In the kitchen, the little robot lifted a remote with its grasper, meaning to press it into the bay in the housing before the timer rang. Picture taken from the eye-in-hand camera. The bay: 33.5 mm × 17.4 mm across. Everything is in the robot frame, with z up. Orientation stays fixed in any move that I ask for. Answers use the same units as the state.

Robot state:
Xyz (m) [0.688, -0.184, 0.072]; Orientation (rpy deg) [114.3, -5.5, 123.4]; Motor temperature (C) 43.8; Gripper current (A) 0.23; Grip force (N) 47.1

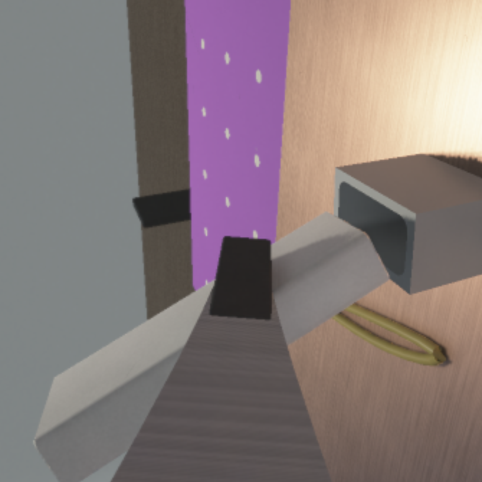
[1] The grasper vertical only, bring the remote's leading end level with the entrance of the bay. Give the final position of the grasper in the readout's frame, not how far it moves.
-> [0.688, -0.184, 0.062]

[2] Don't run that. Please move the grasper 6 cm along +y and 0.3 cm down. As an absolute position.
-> [0.688, -0.124, 0.069]
